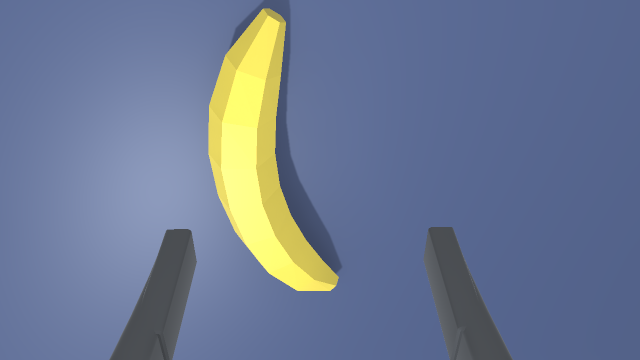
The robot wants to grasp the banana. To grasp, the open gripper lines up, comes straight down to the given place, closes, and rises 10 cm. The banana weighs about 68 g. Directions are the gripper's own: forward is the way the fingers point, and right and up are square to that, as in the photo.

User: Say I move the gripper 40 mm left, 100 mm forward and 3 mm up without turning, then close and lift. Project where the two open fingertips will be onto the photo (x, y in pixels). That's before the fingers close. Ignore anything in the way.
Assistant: [139, 83] and [288, 82]

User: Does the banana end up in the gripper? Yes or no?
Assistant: Yes
